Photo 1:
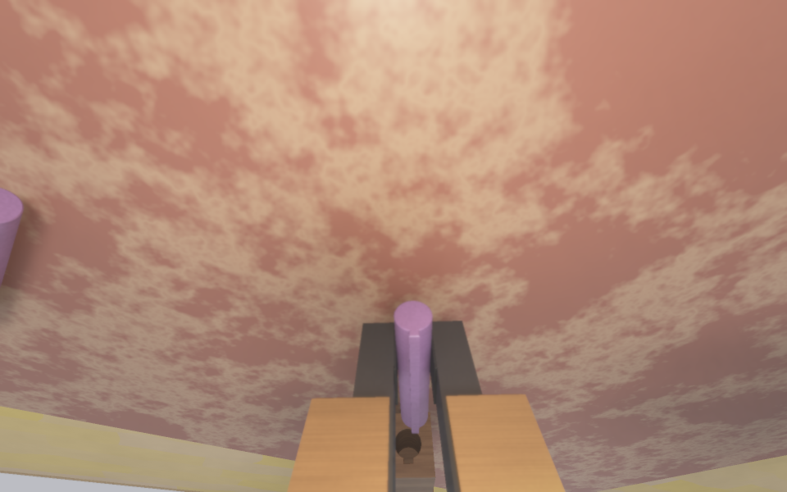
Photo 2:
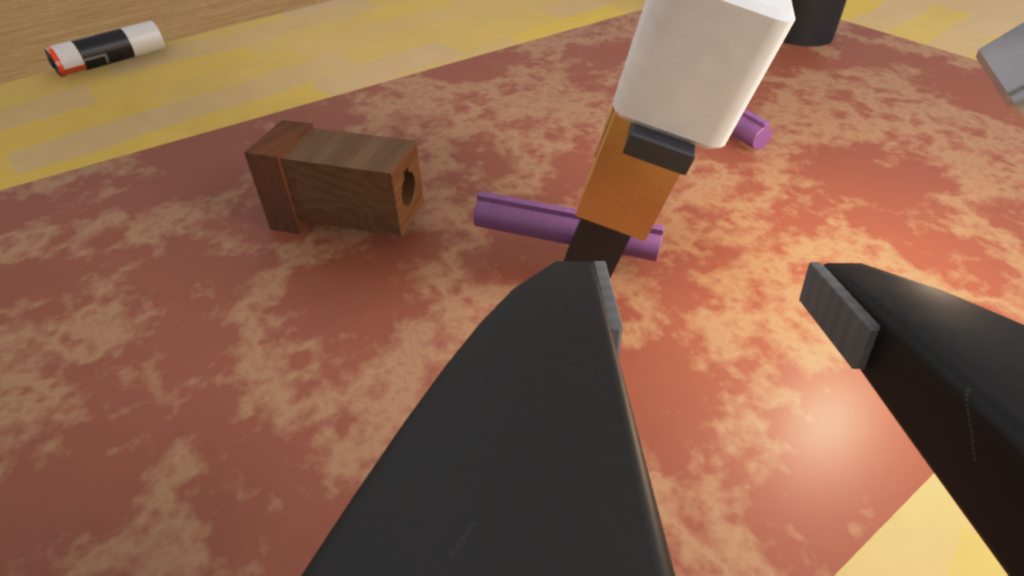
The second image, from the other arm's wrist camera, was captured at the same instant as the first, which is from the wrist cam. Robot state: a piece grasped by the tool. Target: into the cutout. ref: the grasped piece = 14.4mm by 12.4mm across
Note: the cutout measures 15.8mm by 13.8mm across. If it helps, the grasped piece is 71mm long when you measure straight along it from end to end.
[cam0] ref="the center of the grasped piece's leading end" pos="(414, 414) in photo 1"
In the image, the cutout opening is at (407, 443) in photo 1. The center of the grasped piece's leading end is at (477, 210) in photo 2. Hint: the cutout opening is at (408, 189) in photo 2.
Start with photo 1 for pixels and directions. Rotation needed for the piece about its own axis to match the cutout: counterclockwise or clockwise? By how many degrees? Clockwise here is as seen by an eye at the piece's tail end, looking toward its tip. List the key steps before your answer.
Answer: Across its tip, its midline runs from (401, 414) to (427, 414)
Matched to the cutout, that would run from (401, 414) to (427, 414)
So it's rolled about 0°
Final answer: 0°

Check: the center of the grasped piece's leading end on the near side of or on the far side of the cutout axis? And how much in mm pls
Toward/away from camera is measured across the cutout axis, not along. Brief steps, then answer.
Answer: Photo 1: tip at (414, 414), cutout at (407, 443)
Photo 2: tip at (477, 210), cutout at (408, 189)
Let g be the gap along the axis, d the offset away from photo 1's camera, and s the offset to the right in photo 1
s ≈ 3.4 mm
In photo 1 it looks 11.3 mm out along the axis: 0.28 g + 0.96 d - 0.03 s = 11.3
In photo 2 it looks 27.5 mm out along the axis: 0.93 g + 0.21 d - 0.31 s = 27.5
Solving: g = 30.0 mm, d = 3.1 mm
Final answer: 3.1 mm to the far side

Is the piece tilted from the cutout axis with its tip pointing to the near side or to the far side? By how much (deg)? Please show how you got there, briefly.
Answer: Tip at (414, 414)
50 mm back along its center line: (413, 352)
If it were straight, that would be at (414, 360)
The difference has a component of 7.6 px to the far side
At about 2.57 px/mm, that's 7.6 / 2.57 = 3.0 mm
Its tail end leans asin(3.0 / 50) = 3° that way, so its tip points to the near side
Final answer: 3° to the near side

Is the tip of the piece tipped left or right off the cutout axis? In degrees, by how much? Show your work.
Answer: Tip at (414, 414)
50 mm back along its center line: (413, 352)
If it were straight, that would be at (414, 360)
The difference has a component of 0.8 px left
At about 2.77 px/mm, that's 0.8 / 2.77 = 0.3 mm
Its tail end leans asin(0.3 / 50) = 0° that way
Final answer: 0°
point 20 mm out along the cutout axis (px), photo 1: (407, 429)
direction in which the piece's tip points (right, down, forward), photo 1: [0.05, 0.78, 0.62]
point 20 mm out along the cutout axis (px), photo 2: (455, 195)
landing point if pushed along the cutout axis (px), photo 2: (406, 200)
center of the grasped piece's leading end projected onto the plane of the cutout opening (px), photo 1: (414, 436)

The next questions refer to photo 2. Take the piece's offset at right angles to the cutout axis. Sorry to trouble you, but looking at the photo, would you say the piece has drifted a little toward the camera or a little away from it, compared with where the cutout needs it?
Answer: toward

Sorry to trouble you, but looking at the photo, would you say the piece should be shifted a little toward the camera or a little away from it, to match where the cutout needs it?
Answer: away
